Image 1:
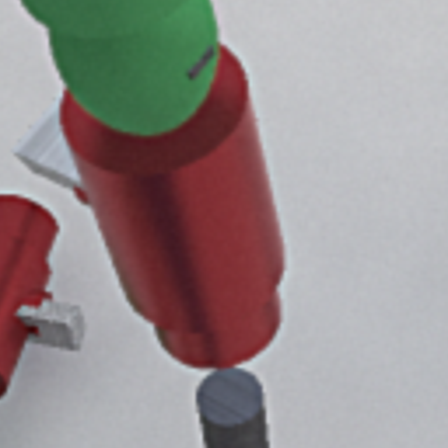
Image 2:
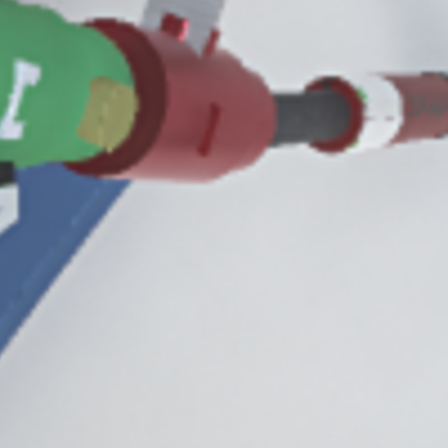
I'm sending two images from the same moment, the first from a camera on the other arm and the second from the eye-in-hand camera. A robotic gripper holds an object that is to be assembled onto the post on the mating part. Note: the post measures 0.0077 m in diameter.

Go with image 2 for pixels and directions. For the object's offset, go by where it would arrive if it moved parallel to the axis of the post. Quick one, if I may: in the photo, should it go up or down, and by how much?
Down, 0.8 mm

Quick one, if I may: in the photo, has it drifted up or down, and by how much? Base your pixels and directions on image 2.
Up, 0.8 mm

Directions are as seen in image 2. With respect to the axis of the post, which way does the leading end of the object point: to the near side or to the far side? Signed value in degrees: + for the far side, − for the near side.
1

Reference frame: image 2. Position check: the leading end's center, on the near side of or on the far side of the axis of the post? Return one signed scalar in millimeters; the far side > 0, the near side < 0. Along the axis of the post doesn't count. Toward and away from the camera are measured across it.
-2.6

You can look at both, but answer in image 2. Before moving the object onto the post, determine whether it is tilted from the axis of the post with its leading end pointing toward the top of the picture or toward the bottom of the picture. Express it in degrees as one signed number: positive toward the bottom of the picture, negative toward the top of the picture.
6
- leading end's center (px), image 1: (218, 317)
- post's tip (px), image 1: (229, 395)
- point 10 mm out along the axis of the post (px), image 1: (223, 349)
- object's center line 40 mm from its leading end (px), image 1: (139, 54)
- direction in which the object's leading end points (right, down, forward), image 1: [0.14, 0.49, 0.86]
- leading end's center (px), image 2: (228, 117)
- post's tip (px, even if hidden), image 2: (250, 122)
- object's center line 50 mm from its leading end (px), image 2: (24, 85)
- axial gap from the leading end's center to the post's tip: 12.2 mm
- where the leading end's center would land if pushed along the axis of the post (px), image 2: (266, 114)
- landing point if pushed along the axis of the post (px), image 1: (227, 375)

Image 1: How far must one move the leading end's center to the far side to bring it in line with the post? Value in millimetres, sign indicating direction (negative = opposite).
-2.7
